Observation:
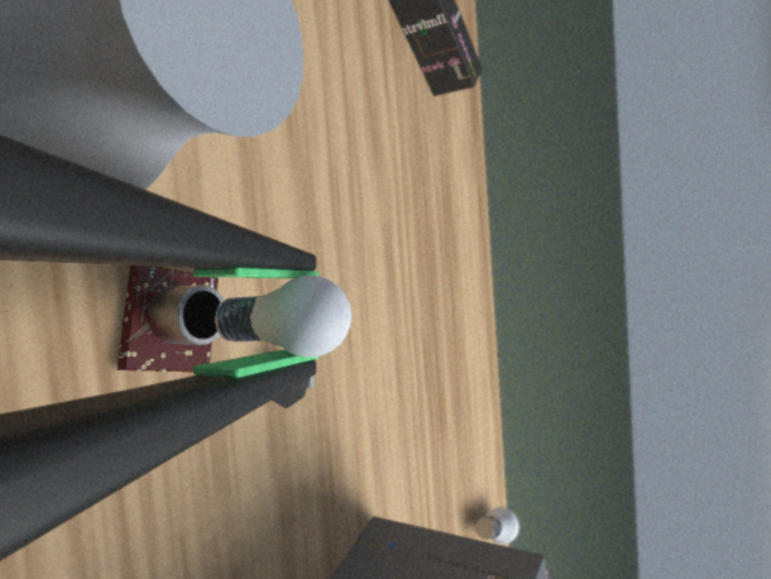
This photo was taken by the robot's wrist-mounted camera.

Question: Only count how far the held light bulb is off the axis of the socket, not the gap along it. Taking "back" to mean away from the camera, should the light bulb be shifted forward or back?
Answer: forward

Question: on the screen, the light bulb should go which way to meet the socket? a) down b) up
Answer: b

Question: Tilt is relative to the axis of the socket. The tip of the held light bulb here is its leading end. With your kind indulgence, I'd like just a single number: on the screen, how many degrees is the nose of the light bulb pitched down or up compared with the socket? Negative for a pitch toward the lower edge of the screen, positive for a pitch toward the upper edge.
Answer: -2.6°

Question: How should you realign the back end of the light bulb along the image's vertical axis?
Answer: Tilt it down

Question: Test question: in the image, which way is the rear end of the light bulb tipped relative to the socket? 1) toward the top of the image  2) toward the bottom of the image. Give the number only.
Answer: 1

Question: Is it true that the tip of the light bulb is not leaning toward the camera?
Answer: No

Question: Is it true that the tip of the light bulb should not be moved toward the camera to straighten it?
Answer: Yes
